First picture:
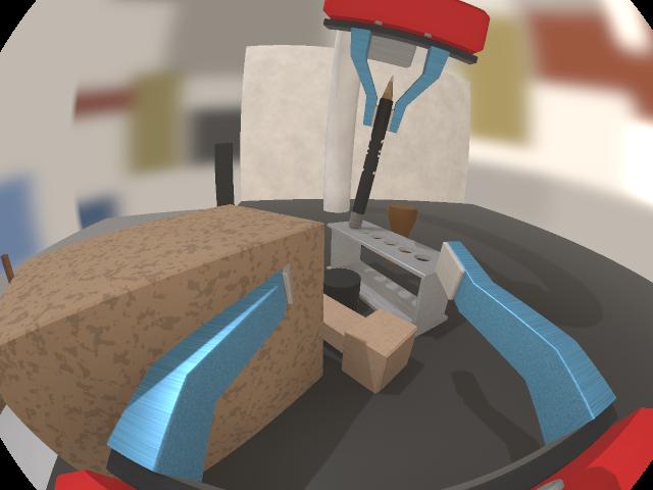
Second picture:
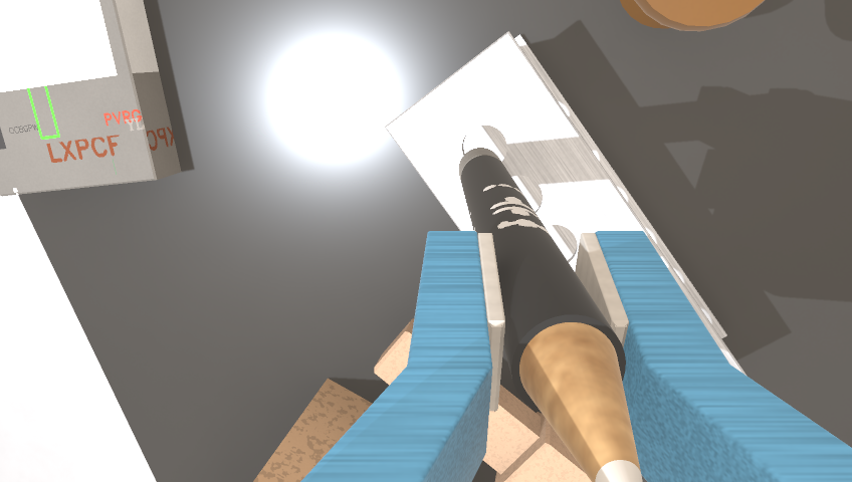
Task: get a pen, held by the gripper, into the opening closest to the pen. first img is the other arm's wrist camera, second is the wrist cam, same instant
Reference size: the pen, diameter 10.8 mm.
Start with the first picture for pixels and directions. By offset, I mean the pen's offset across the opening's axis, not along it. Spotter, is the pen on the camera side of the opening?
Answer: Yes

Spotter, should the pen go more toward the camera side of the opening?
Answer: No

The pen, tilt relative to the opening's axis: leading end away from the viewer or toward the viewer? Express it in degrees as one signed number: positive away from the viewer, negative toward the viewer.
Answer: 1
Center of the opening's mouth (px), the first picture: [355, 226]
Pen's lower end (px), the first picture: [354, 227]
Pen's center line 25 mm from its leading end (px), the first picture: [362, 198]
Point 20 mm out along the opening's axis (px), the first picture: [357, 203]
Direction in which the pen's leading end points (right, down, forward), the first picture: [-0.22, 0.91, 0.36]
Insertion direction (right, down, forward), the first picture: [-0.03, 0.94, 0.34]
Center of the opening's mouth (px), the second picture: [484, 147]
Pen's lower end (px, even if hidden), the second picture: [479, 168]
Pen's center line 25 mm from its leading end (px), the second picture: [488, 188]
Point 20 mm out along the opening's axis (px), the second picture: [474, 160]
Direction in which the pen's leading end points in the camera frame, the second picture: [0.00, -0.28, 0.96]
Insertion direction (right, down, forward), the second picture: [0.20, -0.27, 0.94]
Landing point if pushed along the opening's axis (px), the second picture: [480, 167]
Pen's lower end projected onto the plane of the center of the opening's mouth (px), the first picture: [354, 228]

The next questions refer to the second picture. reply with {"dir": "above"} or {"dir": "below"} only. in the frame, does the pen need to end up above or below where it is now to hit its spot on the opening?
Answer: {"dir": "above"}
